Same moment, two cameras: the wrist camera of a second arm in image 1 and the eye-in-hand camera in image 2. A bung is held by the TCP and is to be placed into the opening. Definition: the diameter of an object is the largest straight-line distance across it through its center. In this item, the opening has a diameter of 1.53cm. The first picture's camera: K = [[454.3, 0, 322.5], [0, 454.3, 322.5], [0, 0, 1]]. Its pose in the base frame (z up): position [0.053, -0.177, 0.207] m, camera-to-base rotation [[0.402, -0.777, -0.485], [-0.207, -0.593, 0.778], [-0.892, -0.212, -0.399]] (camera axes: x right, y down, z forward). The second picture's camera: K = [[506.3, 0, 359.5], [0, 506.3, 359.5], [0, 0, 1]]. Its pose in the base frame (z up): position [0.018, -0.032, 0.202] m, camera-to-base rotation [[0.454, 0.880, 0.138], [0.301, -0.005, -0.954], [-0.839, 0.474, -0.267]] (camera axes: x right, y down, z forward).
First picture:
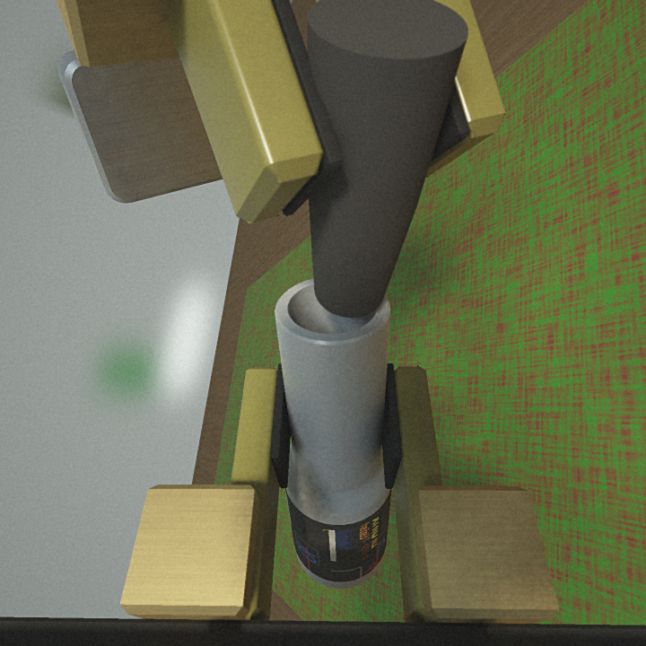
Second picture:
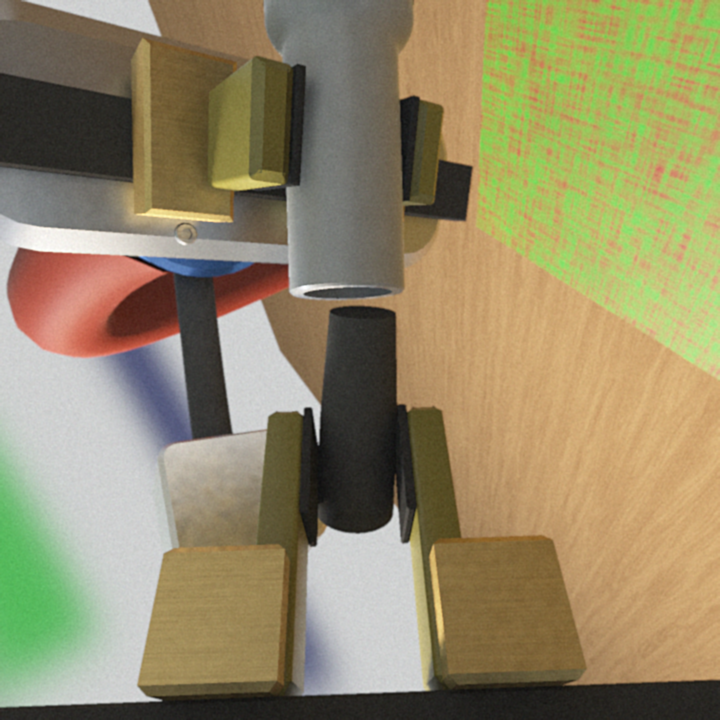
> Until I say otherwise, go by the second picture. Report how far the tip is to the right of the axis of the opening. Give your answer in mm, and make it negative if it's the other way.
2.5
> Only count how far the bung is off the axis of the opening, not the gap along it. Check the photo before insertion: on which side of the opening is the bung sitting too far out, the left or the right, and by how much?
The right, 2.5 mm
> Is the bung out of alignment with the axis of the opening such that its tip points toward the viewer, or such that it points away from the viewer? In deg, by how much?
toward, 17 degrees
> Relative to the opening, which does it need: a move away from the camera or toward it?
toward
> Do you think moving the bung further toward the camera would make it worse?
No
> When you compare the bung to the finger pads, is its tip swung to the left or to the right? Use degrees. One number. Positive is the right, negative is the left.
4
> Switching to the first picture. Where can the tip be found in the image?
(349, 289)
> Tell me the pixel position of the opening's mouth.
(332, 305)
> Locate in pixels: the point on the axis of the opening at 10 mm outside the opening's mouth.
(330, 253)
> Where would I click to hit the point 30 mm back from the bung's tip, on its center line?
(373, 117)
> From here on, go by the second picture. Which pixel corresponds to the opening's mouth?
(347, 293)
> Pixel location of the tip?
(362, 311)
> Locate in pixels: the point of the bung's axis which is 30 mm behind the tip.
(356, 466)
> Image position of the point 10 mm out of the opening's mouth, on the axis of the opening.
(349, 351)
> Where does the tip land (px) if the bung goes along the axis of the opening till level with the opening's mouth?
(362, 294)
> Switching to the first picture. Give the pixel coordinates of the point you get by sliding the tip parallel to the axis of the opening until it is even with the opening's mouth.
(349, 305)
